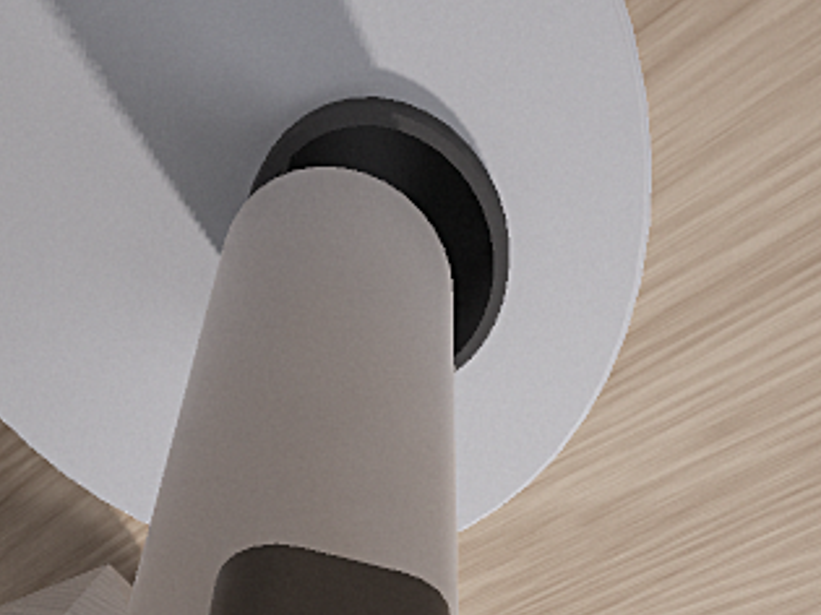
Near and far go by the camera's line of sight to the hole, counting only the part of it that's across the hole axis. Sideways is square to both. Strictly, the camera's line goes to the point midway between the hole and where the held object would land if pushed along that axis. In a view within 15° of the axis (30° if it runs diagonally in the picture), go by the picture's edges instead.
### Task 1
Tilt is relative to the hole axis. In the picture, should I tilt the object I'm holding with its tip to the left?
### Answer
No
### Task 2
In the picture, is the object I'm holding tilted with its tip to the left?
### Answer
Yes
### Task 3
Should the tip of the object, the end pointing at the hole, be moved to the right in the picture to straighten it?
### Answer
Yes
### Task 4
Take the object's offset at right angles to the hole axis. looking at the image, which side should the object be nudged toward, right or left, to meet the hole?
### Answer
right
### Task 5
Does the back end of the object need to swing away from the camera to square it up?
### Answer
No
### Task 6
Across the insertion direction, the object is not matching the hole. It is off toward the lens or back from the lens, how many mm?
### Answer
Back from the lens, 2 mm.
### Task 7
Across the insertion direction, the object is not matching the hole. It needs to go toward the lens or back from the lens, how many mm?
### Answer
Toward the lens, 2 mm.
